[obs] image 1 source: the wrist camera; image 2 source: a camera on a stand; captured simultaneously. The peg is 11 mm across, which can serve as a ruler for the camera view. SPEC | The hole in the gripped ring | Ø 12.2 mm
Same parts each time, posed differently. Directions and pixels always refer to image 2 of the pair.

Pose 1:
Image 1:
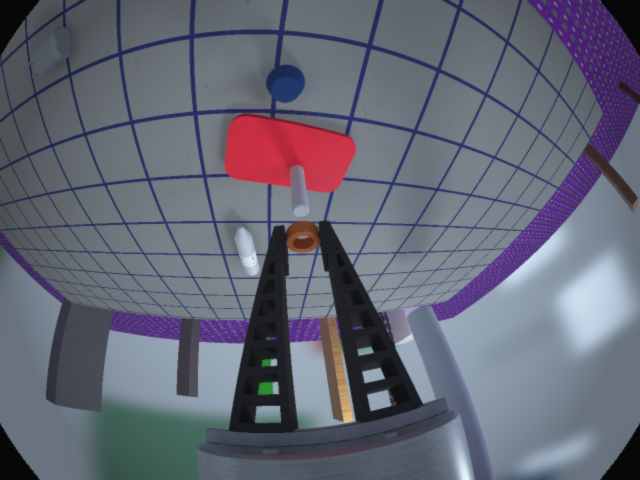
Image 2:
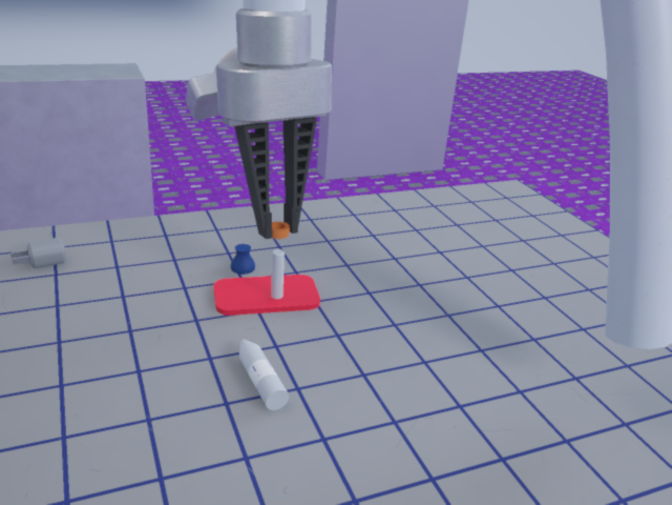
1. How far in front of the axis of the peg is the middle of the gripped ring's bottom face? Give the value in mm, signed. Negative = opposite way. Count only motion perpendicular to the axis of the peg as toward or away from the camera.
-0.2

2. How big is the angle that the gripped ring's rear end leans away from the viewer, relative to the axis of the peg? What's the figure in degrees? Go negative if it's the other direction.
0

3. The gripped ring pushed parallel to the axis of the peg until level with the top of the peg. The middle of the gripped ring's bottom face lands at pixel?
(277, 251)

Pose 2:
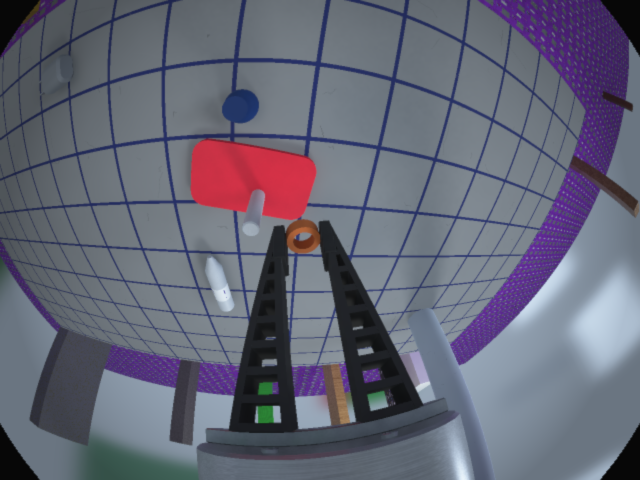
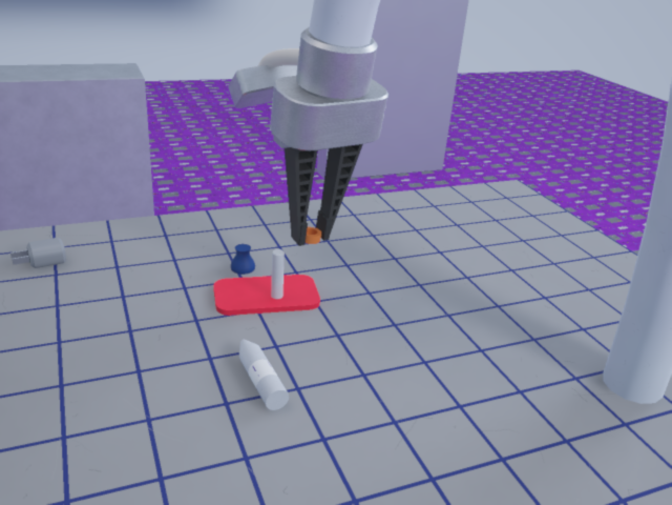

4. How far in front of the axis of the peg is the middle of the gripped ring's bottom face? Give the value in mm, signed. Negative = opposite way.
-14.2

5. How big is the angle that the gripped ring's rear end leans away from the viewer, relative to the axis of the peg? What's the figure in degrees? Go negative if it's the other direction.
0

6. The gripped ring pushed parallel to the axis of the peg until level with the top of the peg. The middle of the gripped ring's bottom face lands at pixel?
(309, 245)
